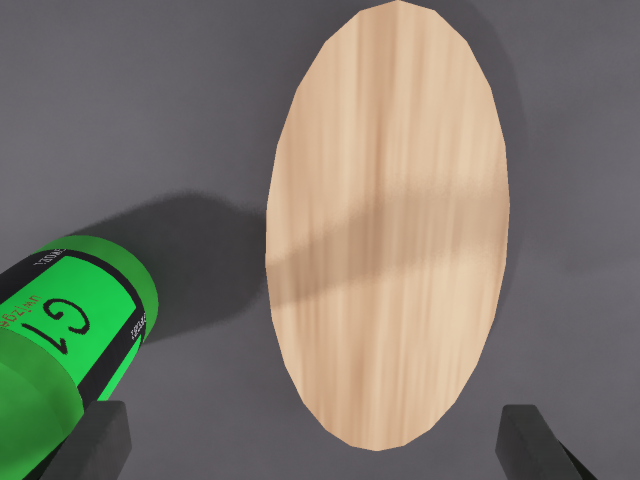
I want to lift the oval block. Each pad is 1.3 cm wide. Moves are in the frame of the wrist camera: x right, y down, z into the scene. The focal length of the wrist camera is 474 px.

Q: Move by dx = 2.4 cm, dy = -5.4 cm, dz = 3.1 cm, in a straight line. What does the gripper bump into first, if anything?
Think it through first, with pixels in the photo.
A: Path of the gripper's tip: (314, 427) to (391, 221)
Height above the table: 7.8 cm to 3.0 cm
Nothing is in the way.
Answer: Nothing

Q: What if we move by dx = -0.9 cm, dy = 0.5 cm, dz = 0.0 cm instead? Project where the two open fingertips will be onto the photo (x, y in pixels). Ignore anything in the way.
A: (94, 445) and (462, 448)

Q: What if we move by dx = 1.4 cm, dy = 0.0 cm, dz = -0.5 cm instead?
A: (176, 434) and (562, 437)

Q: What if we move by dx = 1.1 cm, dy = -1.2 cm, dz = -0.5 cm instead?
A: (167, 385) and (551, 388)
